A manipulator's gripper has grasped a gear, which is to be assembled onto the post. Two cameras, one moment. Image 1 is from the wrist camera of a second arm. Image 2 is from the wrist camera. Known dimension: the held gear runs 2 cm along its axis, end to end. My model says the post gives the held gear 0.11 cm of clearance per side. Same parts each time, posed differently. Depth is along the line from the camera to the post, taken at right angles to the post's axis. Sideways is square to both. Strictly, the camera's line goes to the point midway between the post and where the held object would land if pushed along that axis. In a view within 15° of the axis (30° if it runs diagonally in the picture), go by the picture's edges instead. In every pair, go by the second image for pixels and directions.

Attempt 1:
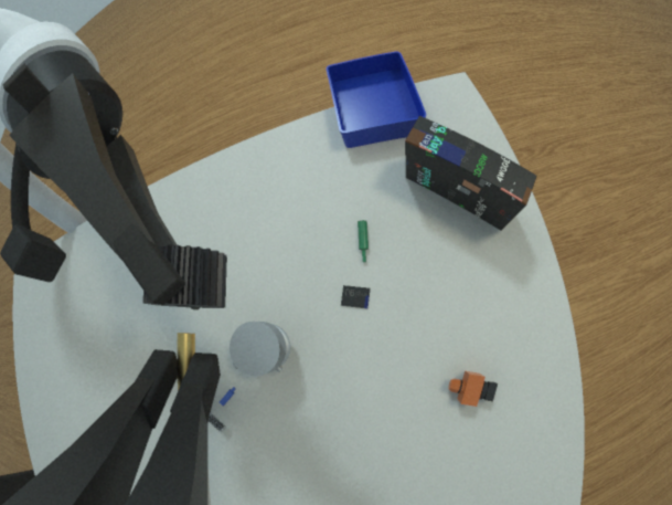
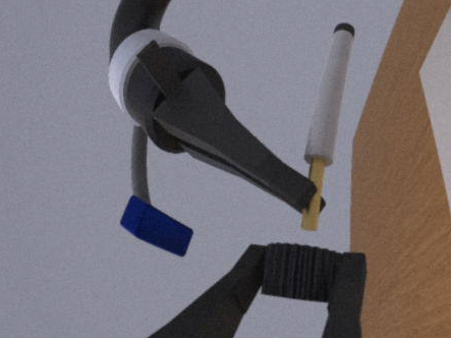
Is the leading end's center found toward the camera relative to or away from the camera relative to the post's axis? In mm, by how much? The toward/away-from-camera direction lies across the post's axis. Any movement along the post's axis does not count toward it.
toward, 1.0 mm
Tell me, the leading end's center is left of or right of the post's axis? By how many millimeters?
left, 0.5 mm
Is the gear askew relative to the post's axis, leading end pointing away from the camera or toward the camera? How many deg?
toward, 0.1°
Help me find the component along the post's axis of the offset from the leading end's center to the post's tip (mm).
10.2 mm

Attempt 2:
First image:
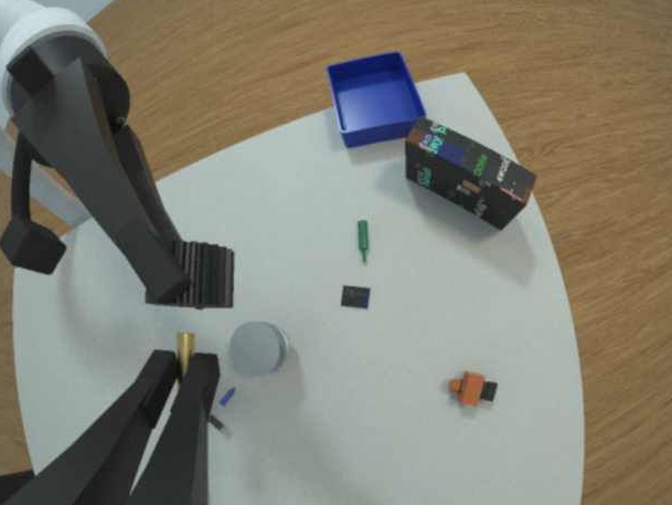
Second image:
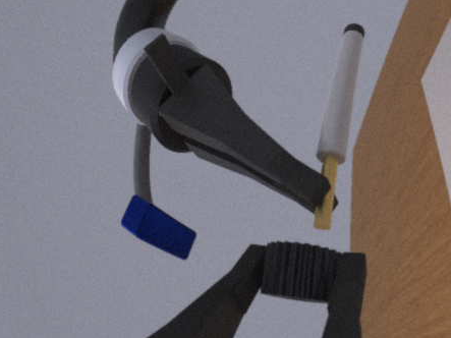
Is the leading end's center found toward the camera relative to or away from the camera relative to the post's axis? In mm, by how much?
away, 5.0 mm
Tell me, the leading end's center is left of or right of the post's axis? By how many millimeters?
left, 5.7 mm
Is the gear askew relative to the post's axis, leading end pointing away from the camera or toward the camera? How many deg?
0.0°
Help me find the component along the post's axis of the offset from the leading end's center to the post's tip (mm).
10.0 mm

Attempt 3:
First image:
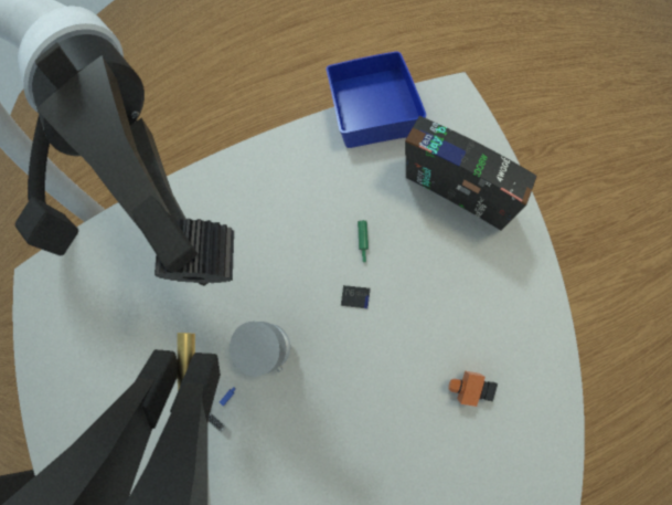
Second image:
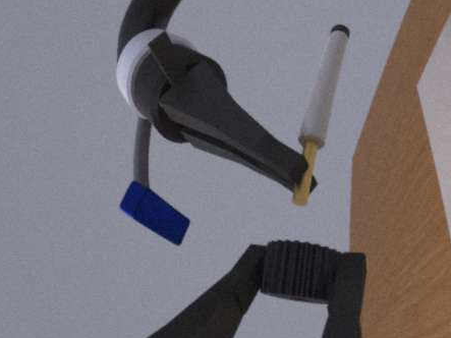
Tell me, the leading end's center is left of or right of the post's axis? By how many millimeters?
right, 5.6 mm
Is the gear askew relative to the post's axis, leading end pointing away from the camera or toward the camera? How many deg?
0.0°
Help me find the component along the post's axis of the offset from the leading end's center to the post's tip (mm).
21.7 mm

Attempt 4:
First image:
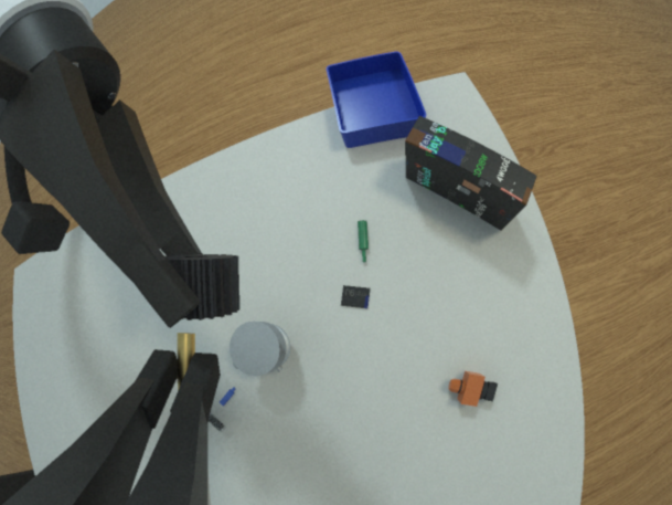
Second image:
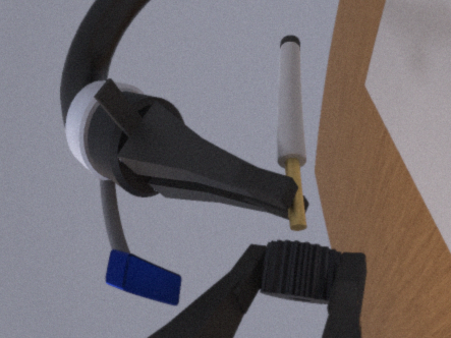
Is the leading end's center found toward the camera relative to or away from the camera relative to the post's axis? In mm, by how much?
away, 4.3 mm
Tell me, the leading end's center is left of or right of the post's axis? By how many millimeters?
right, 1.5 mm
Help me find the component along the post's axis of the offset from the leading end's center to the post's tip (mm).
9.2 mm

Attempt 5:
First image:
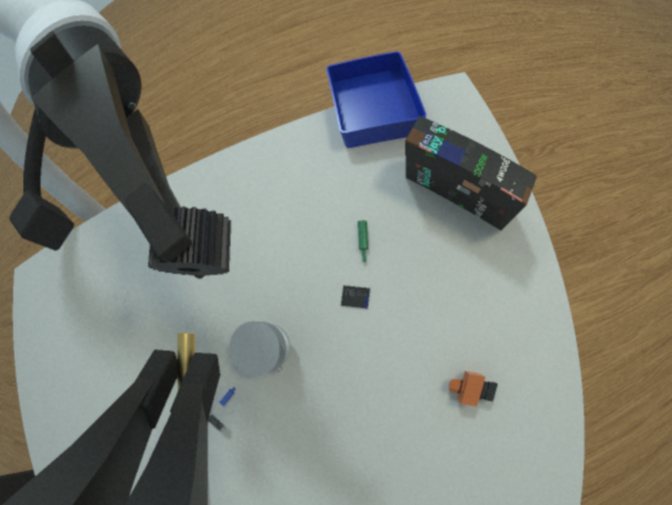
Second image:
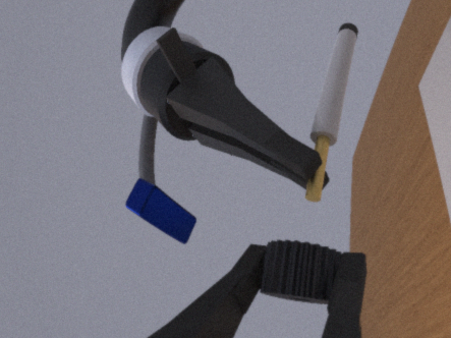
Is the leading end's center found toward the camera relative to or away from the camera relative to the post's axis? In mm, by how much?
0.0 mm
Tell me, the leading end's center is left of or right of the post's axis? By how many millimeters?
0.0 mm
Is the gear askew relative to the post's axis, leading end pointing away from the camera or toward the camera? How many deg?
0.0°
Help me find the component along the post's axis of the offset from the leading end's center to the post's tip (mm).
24.2 mm
